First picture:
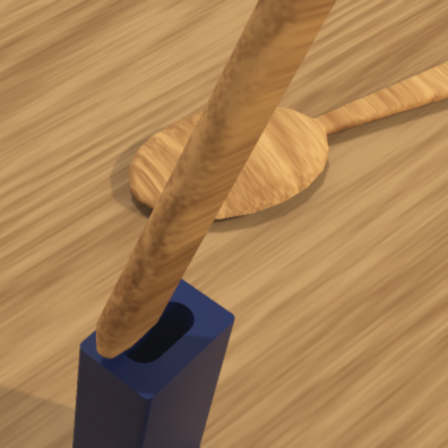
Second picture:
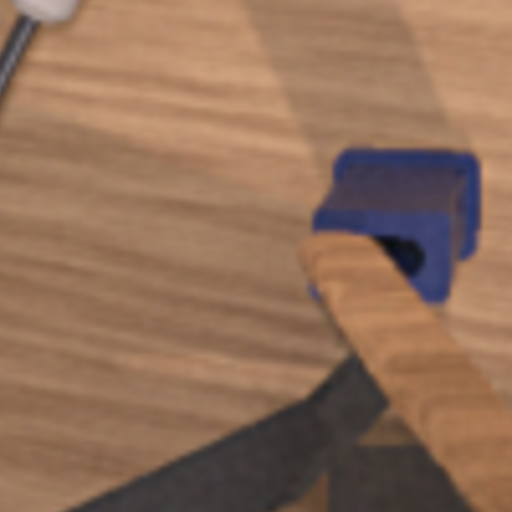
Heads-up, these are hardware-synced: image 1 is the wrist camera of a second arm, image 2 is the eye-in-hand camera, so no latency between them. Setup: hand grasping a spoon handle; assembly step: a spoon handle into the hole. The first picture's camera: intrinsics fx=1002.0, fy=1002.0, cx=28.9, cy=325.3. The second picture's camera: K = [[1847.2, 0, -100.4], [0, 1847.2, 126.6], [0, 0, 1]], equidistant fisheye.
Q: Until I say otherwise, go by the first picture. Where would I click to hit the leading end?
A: (115, 345)
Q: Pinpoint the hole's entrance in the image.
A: (158, 331)
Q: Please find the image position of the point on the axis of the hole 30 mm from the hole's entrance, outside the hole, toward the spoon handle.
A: (190, 149)
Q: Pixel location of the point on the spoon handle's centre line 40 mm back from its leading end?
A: (271, 49)
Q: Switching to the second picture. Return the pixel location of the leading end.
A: (329, 243)
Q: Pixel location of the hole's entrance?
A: (380, 256)
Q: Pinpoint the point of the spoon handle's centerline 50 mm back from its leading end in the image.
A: (442, 394)
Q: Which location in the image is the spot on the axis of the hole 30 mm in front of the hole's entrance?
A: (352, 313)
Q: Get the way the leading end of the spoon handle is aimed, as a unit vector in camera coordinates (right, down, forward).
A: [0.00, -0.23, 0.97]
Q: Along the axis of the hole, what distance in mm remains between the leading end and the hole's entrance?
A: 1.6 mm
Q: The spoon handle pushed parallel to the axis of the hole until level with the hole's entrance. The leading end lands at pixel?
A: (331, 240)
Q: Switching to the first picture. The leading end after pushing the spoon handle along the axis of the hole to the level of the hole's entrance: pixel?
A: (114, 353)
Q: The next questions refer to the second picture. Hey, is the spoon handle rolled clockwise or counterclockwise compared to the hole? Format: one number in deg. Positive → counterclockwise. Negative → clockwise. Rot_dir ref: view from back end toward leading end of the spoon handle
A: 0
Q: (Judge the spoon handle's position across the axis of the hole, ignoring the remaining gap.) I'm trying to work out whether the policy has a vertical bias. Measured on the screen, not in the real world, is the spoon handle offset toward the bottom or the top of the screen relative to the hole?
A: Top
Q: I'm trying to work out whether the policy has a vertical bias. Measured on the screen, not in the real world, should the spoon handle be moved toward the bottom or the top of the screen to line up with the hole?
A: Bottom
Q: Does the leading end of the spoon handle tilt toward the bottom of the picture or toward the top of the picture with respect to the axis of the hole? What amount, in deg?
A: up, 5°
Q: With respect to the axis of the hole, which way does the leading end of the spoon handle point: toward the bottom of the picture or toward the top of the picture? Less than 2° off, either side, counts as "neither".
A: up
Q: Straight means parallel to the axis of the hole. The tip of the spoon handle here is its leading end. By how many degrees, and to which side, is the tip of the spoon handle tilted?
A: 20° to the left
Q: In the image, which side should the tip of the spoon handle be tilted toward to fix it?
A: Right
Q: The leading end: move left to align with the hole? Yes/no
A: no
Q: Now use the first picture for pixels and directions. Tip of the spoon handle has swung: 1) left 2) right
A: 1
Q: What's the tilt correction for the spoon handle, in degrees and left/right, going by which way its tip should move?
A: 16° right
